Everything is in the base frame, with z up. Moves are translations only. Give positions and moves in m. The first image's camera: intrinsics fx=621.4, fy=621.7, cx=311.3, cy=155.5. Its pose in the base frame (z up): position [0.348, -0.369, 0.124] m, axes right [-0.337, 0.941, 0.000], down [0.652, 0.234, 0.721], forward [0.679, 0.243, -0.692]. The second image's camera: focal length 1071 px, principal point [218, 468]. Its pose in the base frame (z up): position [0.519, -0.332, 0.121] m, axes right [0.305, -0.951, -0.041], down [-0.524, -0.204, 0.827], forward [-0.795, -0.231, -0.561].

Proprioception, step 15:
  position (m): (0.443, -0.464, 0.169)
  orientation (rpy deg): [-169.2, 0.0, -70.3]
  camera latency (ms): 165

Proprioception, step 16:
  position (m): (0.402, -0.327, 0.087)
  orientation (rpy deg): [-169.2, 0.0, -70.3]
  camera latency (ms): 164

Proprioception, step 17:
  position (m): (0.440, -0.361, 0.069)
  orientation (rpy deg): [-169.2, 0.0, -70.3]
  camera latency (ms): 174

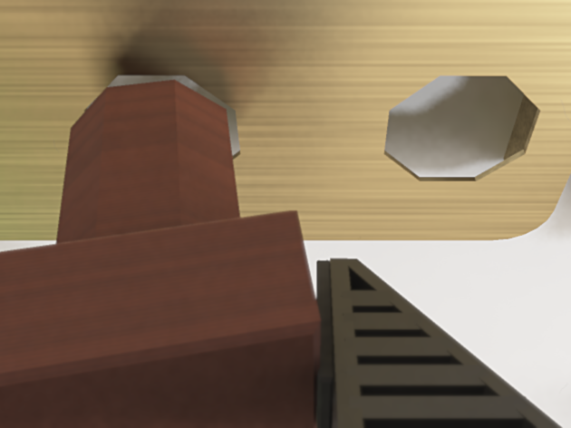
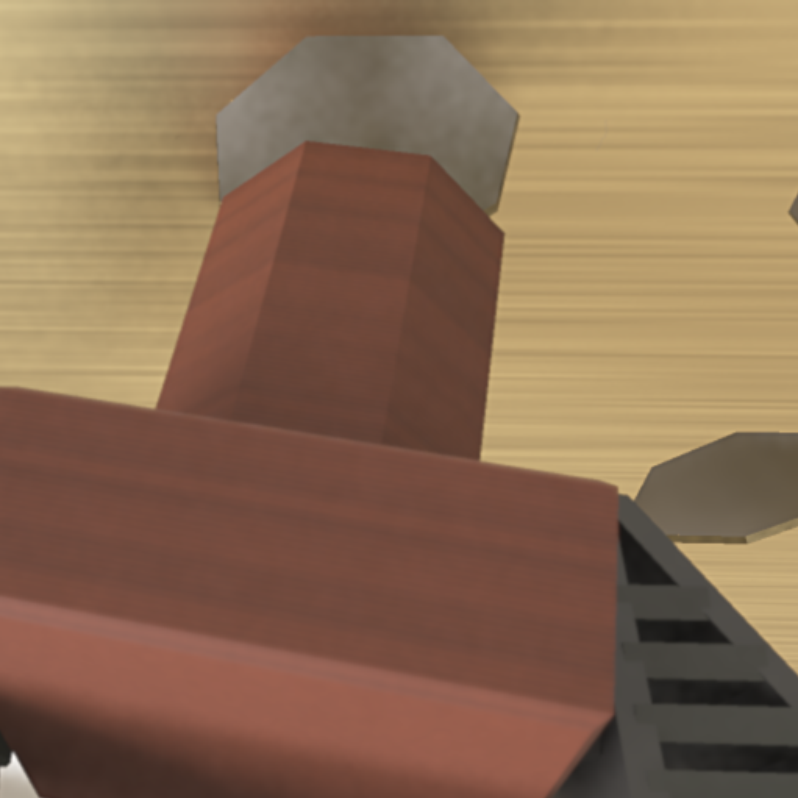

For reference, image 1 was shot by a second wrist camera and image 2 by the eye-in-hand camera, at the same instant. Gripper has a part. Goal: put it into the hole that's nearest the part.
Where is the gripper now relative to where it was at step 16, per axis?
(0.038, -0.034, -0.018)
